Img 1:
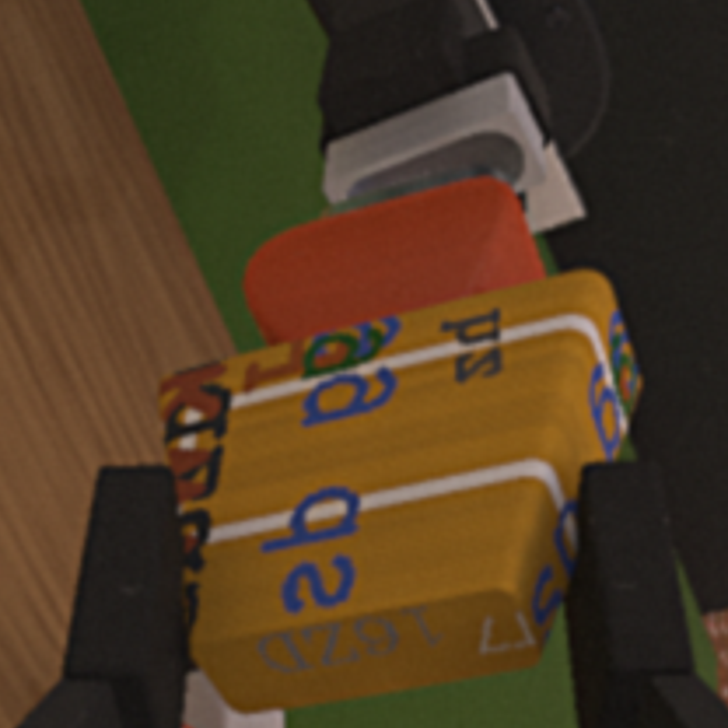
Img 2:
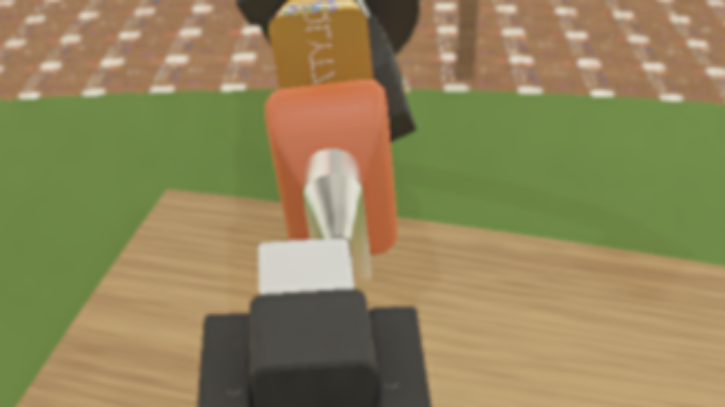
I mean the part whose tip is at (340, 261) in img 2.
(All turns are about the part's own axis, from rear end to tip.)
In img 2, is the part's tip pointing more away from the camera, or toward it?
toward

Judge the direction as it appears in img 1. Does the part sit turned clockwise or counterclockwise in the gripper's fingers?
counterclockwise

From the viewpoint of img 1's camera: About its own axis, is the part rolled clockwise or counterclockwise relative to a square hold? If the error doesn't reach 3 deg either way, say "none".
counterclockwise
